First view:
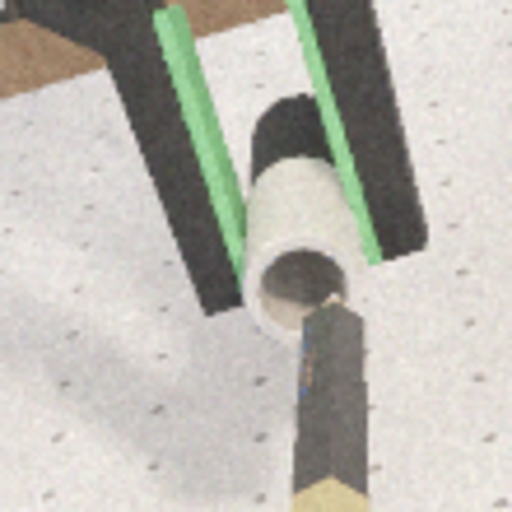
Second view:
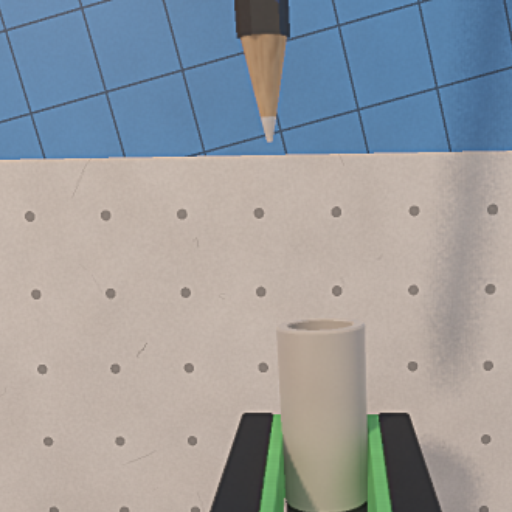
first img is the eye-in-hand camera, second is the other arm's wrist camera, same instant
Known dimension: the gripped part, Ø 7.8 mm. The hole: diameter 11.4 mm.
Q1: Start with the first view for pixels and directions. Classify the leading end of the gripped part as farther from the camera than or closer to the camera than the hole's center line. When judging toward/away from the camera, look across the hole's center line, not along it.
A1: Closer

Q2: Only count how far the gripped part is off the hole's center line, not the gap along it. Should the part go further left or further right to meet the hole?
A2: left

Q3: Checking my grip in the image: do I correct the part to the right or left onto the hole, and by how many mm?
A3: Left, 3.7 mm

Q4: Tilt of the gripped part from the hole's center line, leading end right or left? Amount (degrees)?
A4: Right, 1°

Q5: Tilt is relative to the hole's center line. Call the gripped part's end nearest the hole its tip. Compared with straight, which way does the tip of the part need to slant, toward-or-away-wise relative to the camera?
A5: Toward the camera

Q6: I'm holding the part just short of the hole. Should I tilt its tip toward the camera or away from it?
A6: Toward the camera.
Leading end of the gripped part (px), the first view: (334, 297)
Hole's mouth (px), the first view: (303, 292)
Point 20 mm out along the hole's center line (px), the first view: (303, 350)
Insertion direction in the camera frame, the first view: [0.01, -0.52, 0.86]
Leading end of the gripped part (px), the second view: (269, 142)
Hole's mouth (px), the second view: (320, 324)
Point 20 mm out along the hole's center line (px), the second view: (315, 205)
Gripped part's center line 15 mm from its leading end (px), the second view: (263, 30)
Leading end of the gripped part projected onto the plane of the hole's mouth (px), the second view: (280, 334)
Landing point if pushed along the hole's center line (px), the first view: (330, 215)
